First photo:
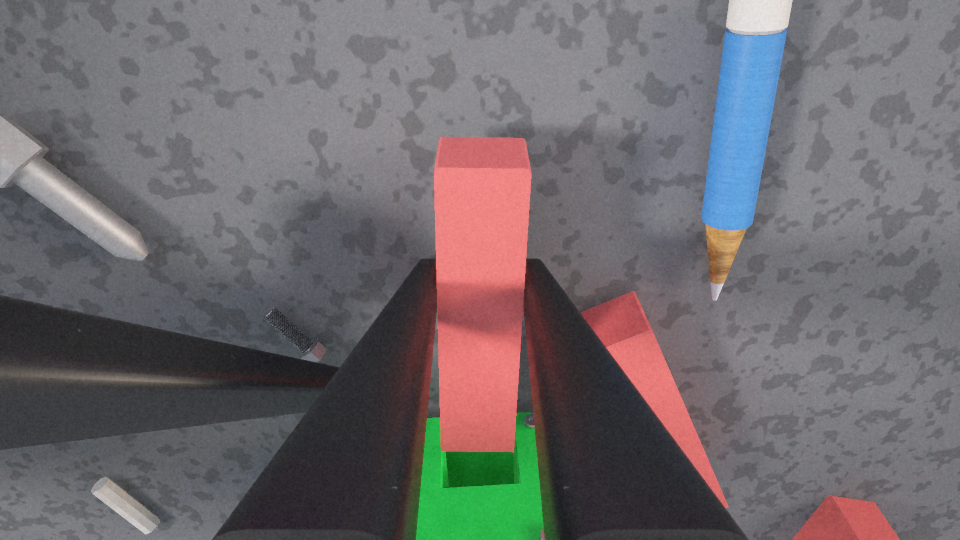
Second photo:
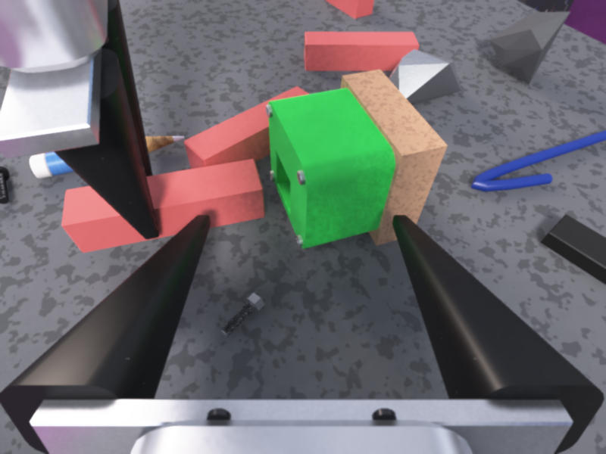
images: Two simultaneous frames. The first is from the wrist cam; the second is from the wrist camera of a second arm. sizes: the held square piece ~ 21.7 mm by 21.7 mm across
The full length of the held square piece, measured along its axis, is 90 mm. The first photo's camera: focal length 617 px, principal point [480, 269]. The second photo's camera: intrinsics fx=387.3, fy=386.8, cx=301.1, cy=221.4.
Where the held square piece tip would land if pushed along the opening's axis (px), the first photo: [479, 454]

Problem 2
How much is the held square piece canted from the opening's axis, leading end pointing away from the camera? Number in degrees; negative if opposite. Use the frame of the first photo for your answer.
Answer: -0.1
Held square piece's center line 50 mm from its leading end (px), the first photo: [479, 293]
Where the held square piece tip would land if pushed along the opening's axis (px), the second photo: [283, 182]
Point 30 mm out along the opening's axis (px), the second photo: [226, 195]
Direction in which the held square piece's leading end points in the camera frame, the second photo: [0.96, -0.19, 0.18]
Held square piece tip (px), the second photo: [260, 188]
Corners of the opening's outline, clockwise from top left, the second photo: [276, 151], [289, 182], [290, 213], [277, 183]
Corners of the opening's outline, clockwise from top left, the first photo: [443, 429], [512, 425], [519, 482], [442, 486]
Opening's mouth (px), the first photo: [479, 454]

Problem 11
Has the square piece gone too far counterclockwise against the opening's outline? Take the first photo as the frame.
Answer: No

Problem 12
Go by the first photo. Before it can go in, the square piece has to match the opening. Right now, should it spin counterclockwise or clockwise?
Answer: counterclockwise

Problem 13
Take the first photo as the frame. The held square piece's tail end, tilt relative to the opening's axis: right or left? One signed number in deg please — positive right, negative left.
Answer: 3.4
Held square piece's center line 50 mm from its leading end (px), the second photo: [160, 206]
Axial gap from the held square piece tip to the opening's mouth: 12.4 mm
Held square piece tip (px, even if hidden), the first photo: [477, 426]
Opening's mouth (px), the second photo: [283, 182]
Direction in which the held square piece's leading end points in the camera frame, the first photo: [-0.02, 0.85, 0.52]
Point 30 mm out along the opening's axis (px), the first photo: [474, 384]
